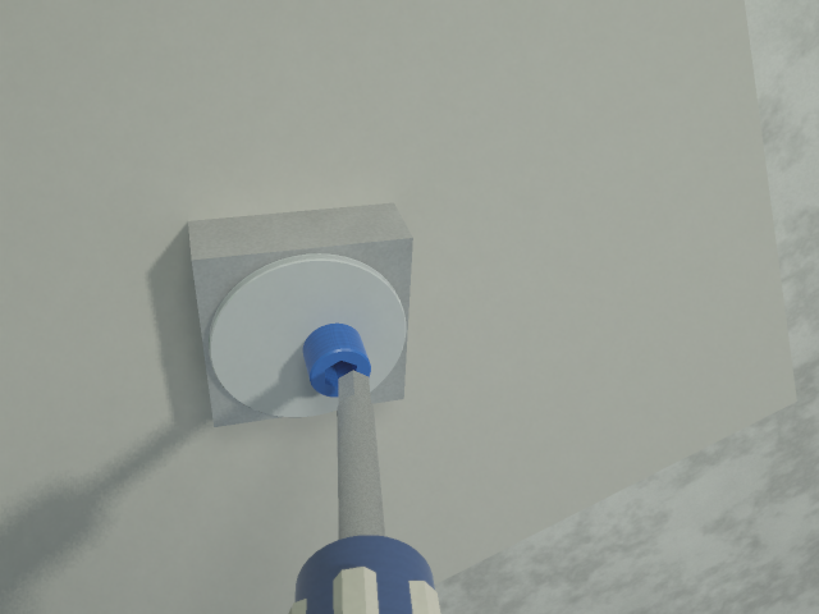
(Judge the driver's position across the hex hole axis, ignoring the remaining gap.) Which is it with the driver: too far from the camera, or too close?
Too close to the camera, 4 mm.
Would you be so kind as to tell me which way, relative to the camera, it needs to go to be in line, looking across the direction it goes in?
Away from the camera
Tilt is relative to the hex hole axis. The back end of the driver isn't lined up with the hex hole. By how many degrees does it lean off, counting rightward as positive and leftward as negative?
-8°
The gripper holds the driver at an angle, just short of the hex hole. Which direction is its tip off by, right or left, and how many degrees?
Right, 8 degrees
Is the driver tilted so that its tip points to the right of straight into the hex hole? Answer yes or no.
yes
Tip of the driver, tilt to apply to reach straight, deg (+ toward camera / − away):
12°
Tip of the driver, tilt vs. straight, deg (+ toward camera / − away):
-12°
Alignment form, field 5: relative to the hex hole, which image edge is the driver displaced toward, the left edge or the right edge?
Right edge
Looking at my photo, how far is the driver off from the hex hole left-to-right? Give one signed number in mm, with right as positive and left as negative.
+2 mm
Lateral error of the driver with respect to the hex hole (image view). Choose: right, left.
Right
